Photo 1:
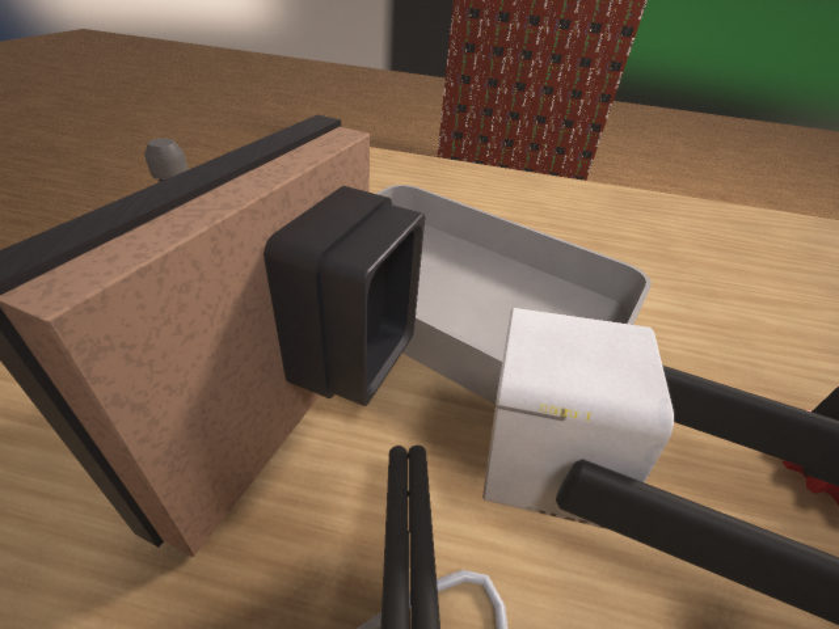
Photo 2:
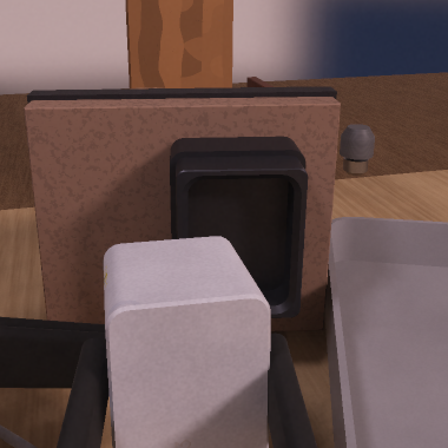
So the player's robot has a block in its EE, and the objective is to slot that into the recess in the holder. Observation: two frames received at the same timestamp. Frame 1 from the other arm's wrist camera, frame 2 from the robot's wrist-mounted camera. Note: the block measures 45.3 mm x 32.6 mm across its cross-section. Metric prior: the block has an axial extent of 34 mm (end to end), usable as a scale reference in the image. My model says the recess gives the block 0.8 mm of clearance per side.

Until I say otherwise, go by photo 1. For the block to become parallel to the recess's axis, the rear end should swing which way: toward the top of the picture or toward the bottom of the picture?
Down
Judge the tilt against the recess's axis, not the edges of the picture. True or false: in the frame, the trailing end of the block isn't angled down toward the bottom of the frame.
True
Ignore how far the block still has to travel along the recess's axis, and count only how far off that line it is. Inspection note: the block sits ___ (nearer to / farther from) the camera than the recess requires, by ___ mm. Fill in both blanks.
Nearer to, 15.7 mm
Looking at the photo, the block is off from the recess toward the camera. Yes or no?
Yes
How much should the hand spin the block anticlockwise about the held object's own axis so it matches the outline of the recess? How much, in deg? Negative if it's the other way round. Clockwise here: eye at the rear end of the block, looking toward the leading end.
0
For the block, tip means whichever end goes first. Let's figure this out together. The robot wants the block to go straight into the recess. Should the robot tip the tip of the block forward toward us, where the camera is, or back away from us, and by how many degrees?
Back away from us, 2 degrees.
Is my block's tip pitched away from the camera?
No.
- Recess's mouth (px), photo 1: (394, 312)
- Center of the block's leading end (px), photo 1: (496, 405)
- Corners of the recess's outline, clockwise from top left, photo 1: (420, 225), (411, 333), (369, 395), (371, 280)
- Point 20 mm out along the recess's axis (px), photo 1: (452, 331)
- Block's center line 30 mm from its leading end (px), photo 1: (616, 427)
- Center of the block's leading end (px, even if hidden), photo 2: (171, 321)
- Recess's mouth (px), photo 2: (240, 248)
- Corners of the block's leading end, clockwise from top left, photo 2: (104, 246), (229, 236), (230, 389), (114, 404)
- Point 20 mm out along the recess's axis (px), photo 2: (247, 279)
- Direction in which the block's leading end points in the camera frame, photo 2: [-0.18, -0.23, 0.96]
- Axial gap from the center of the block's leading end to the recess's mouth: 0.0403 m
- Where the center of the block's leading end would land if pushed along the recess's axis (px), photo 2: (172, 249)
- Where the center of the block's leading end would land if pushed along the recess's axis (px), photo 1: (361, 355)
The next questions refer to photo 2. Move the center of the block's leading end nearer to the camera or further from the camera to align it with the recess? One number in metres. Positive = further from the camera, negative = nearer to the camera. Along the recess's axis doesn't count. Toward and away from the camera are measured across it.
0.0022
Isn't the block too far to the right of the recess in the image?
No
